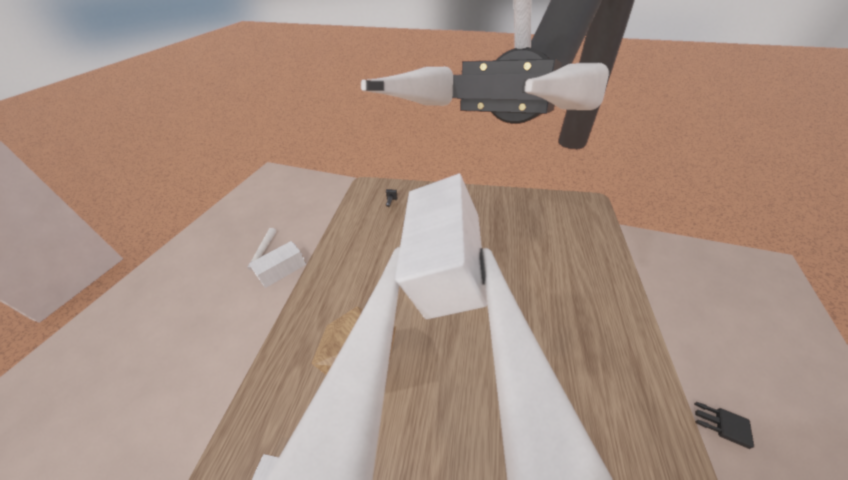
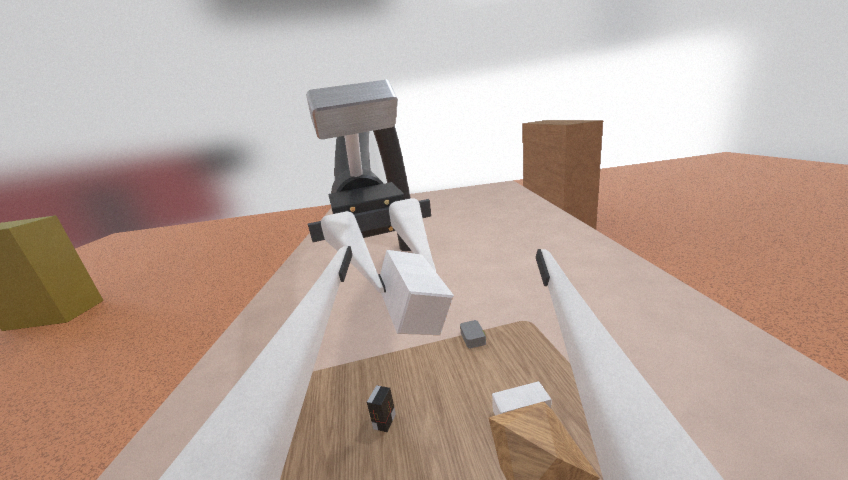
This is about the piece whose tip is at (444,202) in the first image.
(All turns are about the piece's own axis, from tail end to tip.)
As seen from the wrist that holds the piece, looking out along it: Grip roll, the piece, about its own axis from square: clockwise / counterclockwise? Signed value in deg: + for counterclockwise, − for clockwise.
23

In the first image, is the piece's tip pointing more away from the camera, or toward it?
Away
